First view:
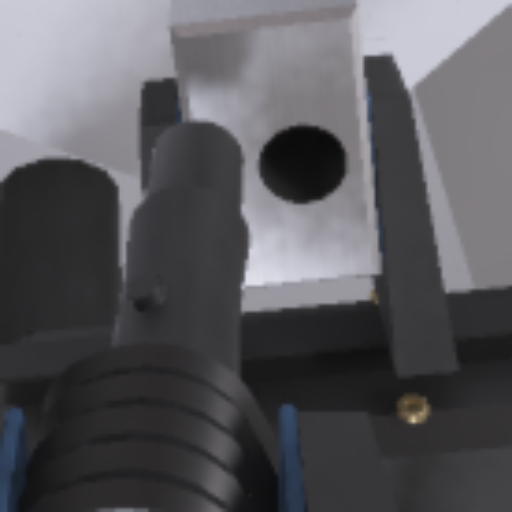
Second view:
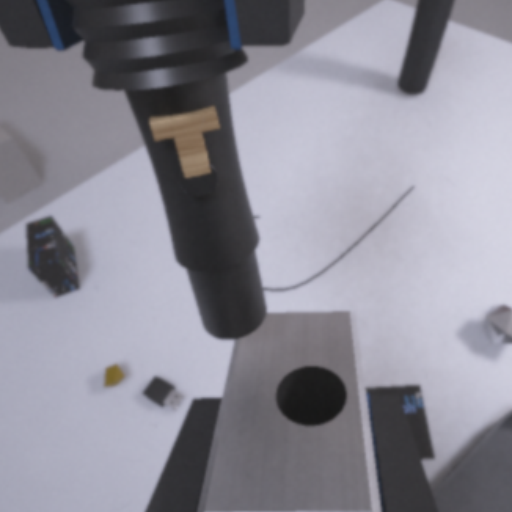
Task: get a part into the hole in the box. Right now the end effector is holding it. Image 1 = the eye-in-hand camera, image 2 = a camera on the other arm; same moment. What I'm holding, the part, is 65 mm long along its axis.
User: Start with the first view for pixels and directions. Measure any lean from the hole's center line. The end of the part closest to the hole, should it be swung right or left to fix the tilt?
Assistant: It should be swung left.

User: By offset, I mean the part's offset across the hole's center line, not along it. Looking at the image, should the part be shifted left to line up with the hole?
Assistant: No

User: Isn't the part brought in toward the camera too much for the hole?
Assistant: Yes

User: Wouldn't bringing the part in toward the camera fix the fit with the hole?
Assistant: No

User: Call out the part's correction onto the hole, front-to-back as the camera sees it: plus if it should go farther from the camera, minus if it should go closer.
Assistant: +9.1 mm

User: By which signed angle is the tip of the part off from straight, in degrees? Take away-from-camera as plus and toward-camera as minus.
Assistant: -3°

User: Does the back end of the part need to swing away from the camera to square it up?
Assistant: No

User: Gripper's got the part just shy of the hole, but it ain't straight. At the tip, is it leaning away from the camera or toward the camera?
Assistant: Toward
